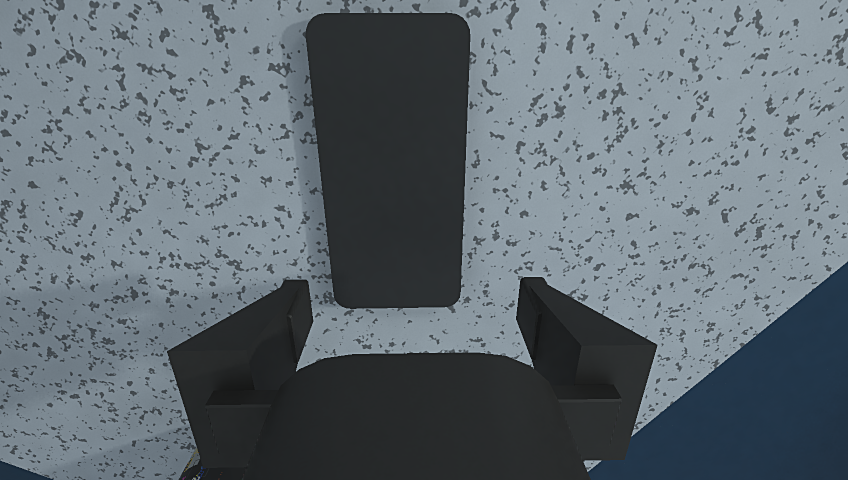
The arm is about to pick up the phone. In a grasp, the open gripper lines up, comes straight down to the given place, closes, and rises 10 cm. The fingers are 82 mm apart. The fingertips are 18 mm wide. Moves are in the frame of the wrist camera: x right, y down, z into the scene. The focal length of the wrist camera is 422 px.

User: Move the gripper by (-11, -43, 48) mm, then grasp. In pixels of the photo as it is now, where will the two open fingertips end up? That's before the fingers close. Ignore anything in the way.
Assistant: (313, 202) and (474, 201)

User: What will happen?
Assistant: It's held firmly, and lifts cleanly.
